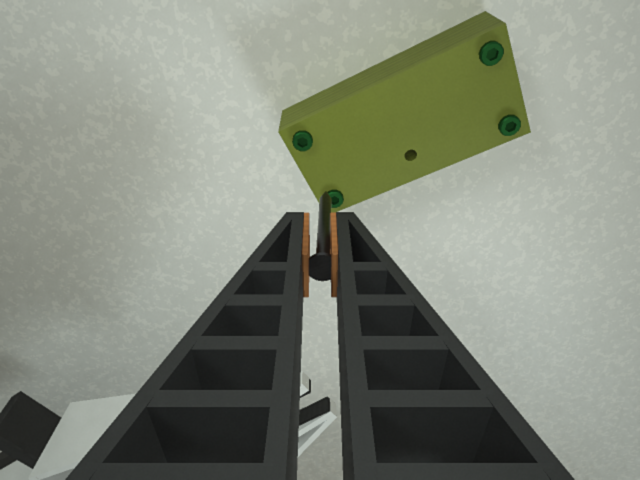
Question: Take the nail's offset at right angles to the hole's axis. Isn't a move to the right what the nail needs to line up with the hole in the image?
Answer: Yes
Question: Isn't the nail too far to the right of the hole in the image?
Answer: No
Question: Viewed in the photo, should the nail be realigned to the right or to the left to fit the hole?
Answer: Right
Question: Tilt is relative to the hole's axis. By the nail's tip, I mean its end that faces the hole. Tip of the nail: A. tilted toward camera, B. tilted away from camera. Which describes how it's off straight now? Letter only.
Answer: B
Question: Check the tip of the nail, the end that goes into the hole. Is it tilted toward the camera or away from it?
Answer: Away from it
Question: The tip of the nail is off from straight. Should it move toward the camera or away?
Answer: toward
